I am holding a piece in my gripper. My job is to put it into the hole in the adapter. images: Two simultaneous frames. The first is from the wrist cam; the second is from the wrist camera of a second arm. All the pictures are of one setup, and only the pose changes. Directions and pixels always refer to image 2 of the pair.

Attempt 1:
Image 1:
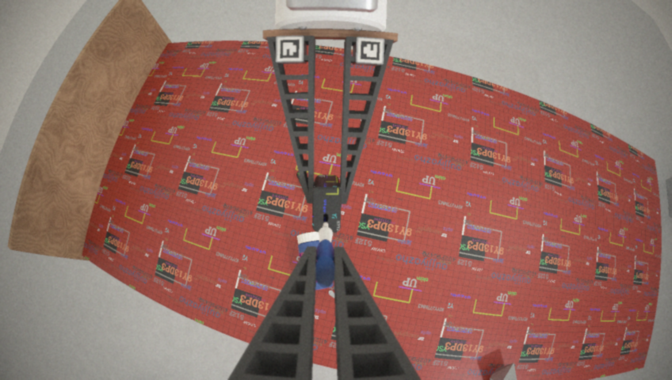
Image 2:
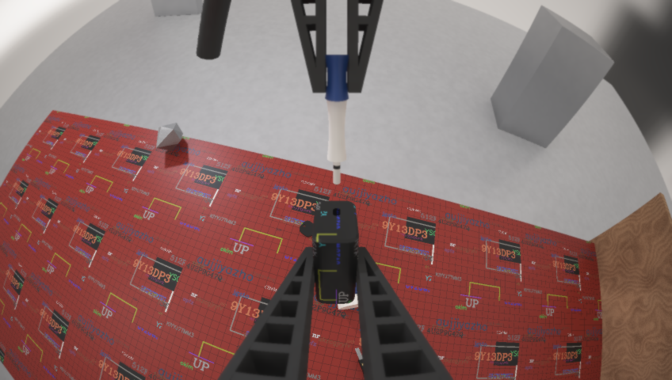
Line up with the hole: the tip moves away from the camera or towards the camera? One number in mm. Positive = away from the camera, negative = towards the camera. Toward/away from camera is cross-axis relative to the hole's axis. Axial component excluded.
0.0
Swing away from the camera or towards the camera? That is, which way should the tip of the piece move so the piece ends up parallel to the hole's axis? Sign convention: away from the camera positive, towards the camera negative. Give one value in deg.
0

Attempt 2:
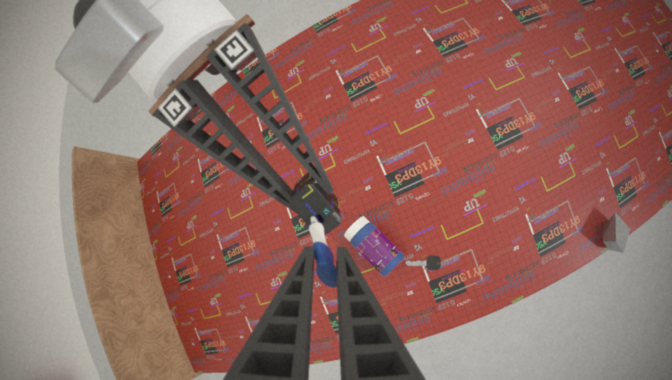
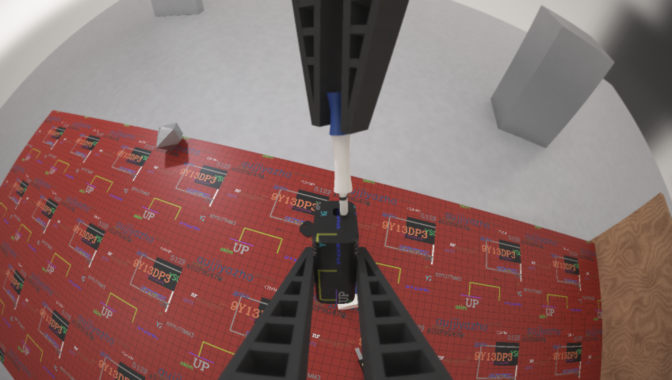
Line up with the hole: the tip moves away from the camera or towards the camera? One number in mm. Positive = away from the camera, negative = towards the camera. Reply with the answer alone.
1.5
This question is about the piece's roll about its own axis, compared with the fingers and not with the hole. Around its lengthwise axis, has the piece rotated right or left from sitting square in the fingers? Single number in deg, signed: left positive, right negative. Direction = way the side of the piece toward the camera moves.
-28
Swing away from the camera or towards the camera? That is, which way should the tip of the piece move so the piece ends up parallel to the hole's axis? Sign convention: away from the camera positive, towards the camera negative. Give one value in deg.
10
